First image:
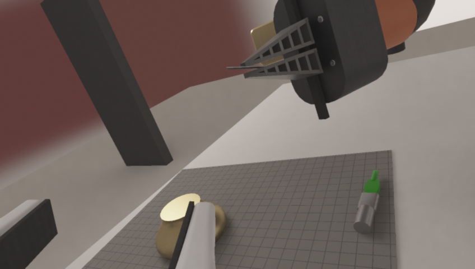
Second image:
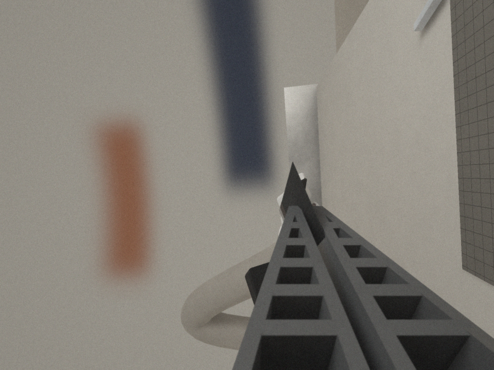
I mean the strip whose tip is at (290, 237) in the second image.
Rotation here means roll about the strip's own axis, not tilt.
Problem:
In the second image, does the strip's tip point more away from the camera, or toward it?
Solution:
away
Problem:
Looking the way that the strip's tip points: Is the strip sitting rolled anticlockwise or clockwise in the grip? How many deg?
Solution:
anticlockwise, 17°
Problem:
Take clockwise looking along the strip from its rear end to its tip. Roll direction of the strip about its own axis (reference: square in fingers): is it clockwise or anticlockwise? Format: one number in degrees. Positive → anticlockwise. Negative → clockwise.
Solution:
+17
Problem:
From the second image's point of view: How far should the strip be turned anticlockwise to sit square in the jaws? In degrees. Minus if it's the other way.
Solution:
-17
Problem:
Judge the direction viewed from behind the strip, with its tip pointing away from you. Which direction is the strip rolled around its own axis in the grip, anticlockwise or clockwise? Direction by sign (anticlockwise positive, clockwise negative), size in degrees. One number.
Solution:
+17
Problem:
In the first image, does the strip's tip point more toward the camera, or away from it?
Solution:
toward
